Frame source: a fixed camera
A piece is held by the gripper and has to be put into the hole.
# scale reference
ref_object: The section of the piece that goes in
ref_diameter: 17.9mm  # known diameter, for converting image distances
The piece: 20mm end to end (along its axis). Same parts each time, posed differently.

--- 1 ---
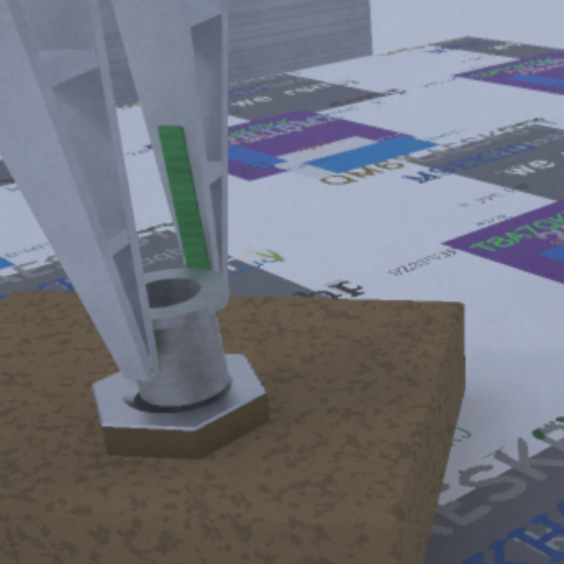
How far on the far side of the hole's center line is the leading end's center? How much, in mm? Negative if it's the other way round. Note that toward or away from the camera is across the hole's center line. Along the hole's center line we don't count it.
-1.6
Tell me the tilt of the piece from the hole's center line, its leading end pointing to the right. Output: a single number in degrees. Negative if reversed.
2
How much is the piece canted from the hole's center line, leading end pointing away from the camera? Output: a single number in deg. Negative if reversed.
0
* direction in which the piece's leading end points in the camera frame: [0.07, 0.84, 0.54]

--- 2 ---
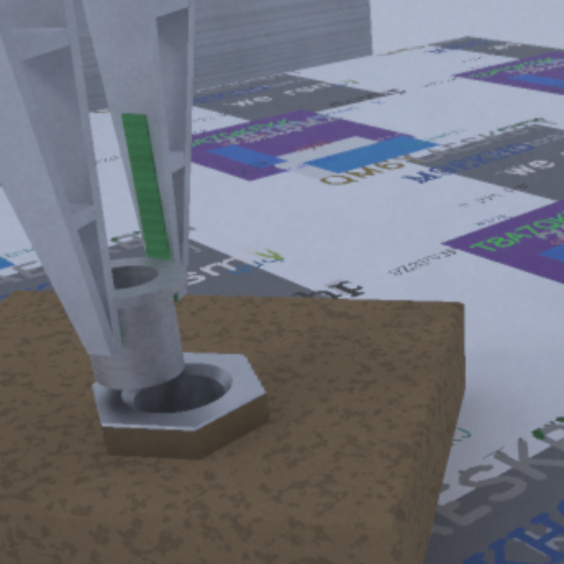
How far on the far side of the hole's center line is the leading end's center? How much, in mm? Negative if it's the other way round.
4.3
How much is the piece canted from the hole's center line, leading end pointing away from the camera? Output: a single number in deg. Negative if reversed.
-2
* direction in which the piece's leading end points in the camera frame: [0.05, 0.87, 0.49]

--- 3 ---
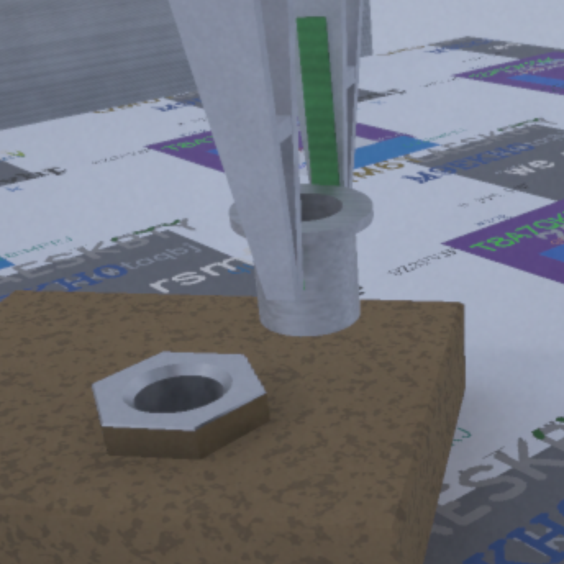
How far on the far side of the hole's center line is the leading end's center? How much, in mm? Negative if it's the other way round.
-19.9
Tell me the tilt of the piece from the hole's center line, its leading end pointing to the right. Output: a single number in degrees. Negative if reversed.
-1
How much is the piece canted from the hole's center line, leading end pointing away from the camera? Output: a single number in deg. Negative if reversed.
2
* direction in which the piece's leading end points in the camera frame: [0.02, 0.83, 0.56]

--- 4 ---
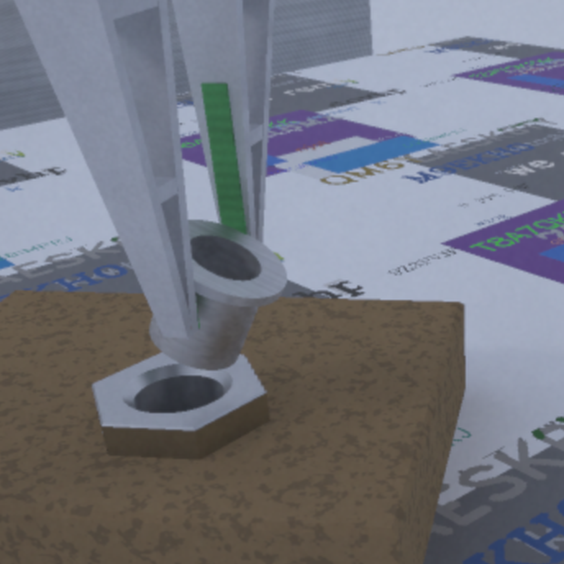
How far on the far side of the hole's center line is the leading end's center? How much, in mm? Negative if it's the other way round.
-2.3
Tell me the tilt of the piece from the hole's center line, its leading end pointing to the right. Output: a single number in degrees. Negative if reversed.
-23
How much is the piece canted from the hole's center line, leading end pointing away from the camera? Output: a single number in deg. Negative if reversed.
14
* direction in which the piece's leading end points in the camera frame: [-0.41, 0.71, 0.58]

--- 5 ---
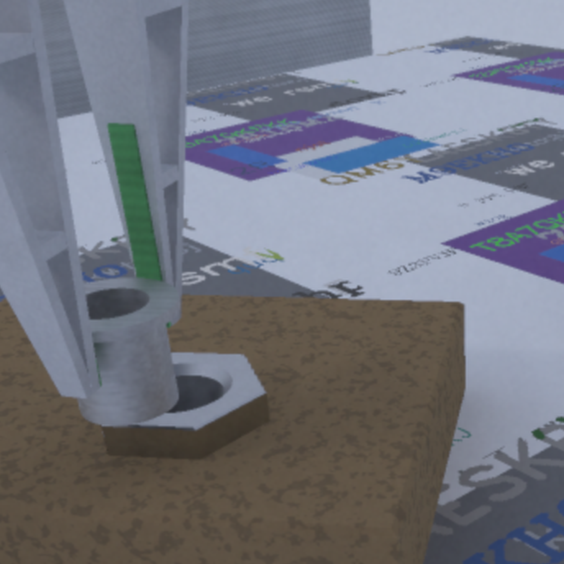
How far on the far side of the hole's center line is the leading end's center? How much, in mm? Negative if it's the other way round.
-14.0
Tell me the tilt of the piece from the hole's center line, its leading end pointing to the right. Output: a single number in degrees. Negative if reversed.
0
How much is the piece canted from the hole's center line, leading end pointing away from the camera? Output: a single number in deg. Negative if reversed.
0
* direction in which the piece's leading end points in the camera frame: [0.04, 0.85, 0.53]

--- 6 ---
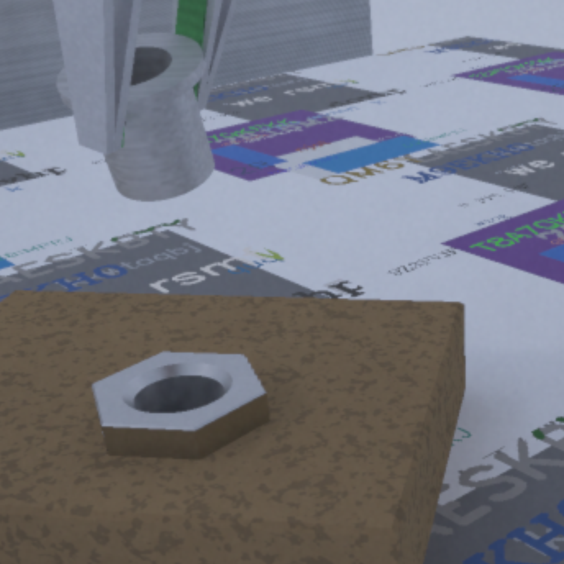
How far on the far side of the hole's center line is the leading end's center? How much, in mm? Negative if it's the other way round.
-2.9
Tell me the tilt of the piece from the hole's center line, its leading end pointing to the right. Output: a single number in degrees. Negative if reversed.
8
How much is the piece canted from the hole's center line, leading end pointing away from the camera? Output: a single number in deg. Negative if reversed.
14
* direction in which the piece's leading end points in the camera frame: [0.11, 0.67, 0.73]

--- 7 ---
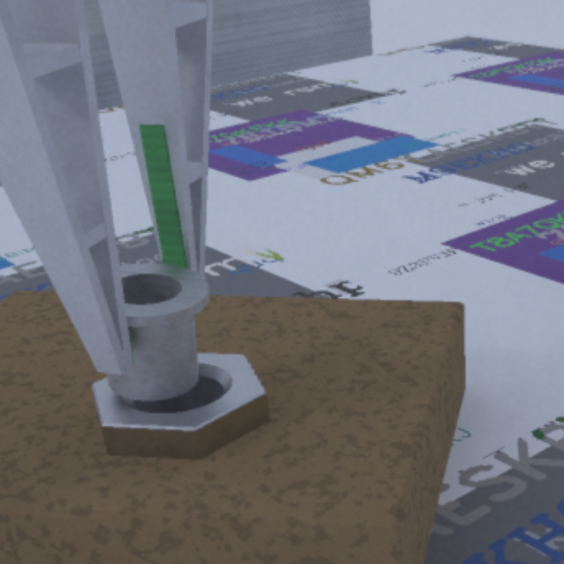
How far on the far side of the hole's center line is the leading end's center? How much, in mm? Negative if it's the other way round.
2.8
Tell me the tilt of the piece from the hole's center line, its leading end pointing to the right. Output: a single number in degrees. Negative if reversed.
-5
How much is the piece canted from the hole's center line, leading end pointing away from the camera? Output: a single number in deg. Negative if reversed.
4
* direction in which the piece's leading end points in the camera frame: [-0.06, 0.82, 0.56]

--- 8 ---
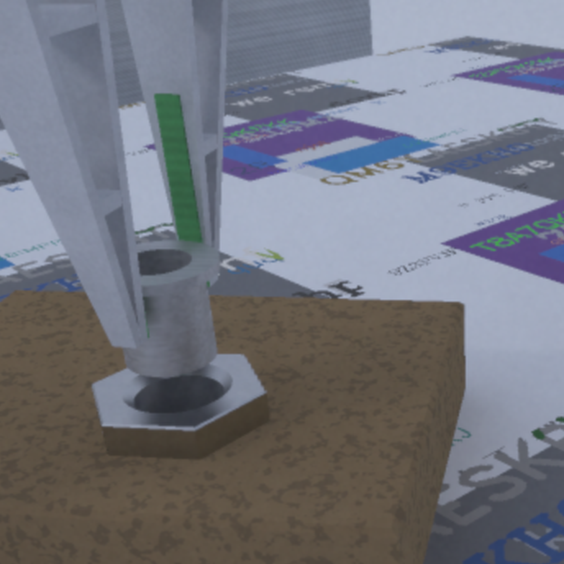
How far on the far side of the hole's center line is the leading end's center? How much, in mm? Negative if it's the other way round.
0.0
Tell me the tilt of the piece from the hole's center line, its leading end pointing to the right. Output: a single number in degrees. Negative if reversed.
0
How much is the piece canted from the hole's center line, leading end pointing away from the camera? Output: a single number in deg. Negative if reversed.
0
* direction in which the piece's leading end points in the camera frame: [0.04, 0.85, 0.53]
